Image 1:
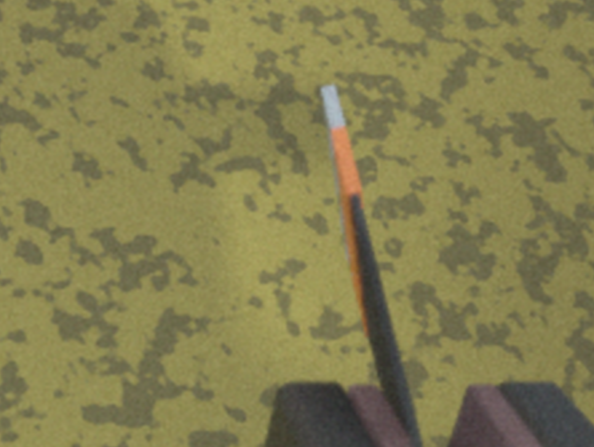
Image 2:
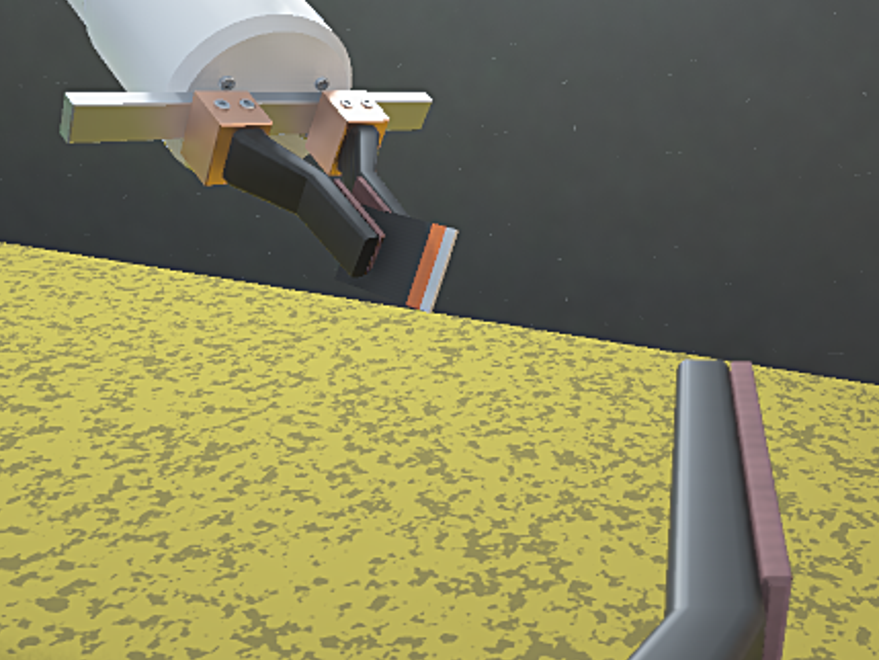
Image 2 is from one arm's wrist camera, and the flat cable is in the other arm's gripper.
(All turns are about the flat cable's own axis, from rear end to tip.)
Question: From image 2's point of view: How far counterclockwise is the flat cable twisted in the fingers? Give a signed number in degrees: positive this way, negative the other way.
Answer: -23
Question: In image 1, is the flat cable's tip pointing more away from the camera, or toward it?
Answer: Away
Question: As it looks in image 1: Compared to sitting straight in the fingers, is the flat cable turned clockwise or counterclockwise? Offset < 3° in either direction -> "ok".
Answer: Counterclockwise
